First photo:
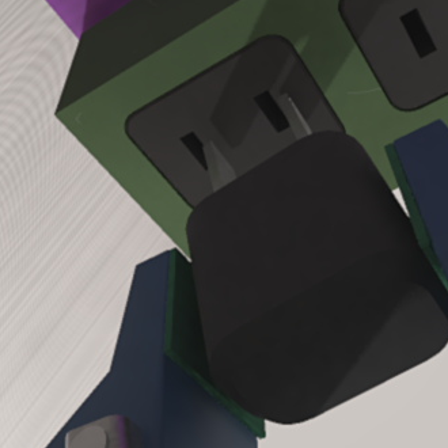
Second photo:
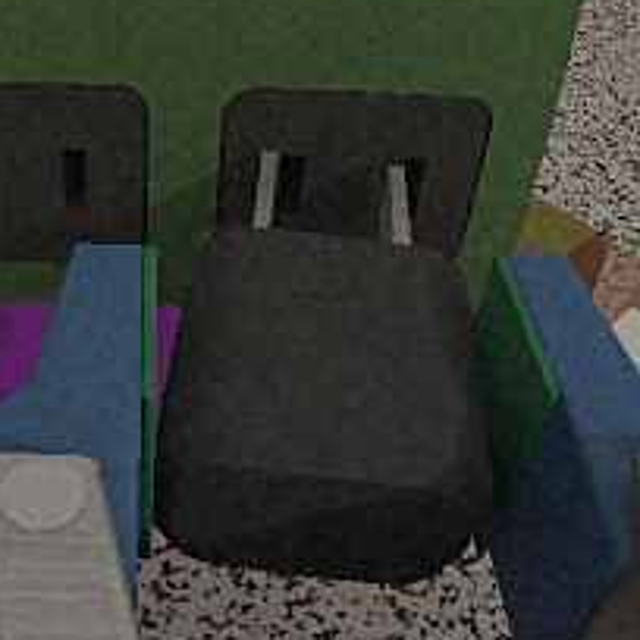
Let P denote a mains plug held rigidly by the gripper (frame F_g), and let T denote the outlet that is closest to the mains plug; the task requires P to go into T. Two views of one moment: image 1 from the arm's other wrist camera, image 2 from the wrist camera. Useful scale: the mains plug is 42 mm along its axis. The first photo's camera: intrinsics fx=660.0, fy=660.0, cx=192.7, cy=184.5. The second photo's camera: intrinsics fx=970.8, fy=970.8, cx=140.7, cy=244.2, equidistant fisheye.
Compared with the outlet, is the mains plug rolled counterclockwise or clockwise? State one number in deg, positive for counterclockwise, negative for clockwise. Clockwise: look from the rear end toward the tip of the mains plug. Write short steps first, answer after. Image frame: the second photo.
Across its tip, its midline runs from (260, 175) to (398, 191)
Matched to the outlet, that would run from (260, 175) to (398, 191)
So it's rolled about 0°
Answer: 0
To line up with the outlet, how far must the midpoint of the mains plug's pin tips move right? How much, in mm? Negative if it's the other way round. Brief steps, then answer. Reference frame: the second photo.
Tip at (329, 183), outlet at (350, 185)
Gap along the axis ≈ 1.2 mm
Pushed straight in, it lands at (328, 176)
Its miss has a component of 19.7 px left
Scale that way ≈ 9.67 px/mm
Offset = 19.7 / 9.67 = 2.0 mm
Answer: 2.0
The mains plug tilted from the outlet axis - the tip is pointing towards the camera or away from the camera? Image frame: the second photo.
away
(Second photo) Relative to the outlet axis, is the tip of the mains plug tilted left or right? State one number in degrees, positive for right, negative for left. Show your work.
Tip at (329, 183)
30 mm back along its center line: (321, 399)
If it were straight, that would be at (379, 404)
The difference has a component of 55.1 px left
At about 12.81 px/mm, that's 55.1 / 12.81 = 4.3 mm
Its rear end leans asin(4.3 / 30) = 8° that way, so its tip points right
Answer: 8
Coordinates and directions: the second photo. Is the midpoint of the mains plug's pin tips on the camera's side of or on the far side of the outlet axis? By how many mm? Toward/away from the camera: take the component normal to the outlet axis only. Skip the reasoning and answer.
camera's side, 1.9 mm
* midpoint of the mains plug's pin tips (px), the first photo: (254, 134)
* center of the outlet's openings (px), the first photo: (235, 132)
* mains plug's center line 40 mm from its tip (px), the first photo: (334, 338)
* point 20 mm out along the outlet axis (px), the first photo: (240, 222)
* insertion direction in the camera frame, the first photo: [0.02, -0.62, 0.78]
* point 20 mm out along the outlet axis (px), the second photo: (385, 317)
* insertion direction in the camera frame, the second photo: [0.02, -0.62, 0.78]
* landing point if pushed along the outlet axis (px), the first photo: (253, 129)
